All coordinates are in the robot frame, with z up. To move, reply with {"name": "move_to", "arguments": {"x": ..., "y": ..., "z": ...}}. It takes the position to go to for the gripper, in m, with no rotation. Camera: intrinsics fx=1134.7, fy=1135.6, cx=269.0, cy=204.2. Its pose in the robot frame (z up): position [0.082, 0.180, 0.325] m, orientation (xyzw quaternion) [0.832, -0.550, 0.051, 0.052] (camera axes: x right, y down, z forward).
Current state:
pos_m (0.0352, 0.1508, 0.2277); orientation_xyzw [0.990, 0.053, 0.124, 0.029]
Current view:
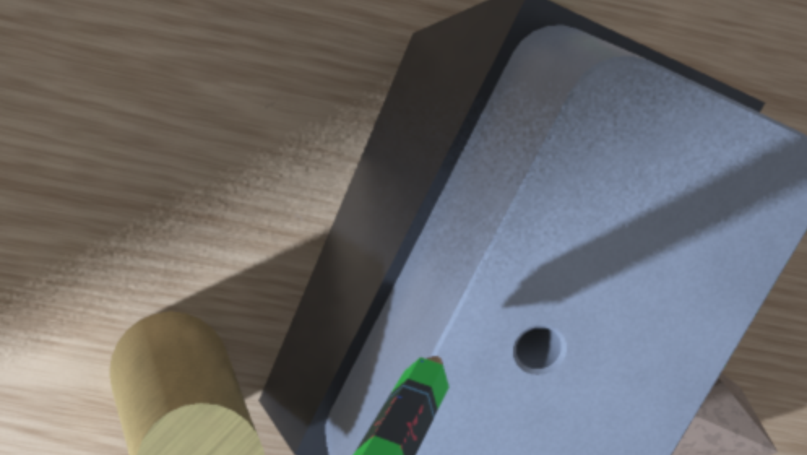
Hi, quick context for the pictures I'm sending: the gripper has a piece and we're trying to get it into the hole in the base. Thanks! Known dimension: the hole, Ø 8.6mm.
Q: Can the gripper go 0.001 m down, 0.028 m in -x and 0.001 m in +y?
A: {"name": "move_to", "arguments": {"x": 0.0072, "y": 0.1518, "z": 0.2267}}

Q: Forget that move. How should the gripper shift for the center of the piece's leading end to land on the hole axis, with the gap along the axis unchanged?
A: {"name": "move_to", "arguments": {"x": 0.0398, "y": 0.1293, "z": 0.2290}}
